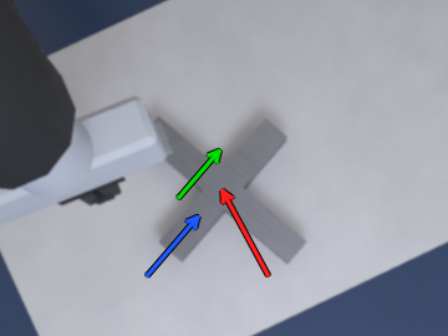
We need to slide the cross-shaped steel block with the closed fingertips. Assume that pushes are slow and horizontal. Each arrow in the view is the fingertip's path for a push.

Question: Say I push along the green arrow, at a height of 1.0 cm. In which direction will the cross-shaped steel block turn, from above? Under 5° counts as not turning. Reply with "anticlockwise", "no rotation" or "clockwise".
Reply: clockwise
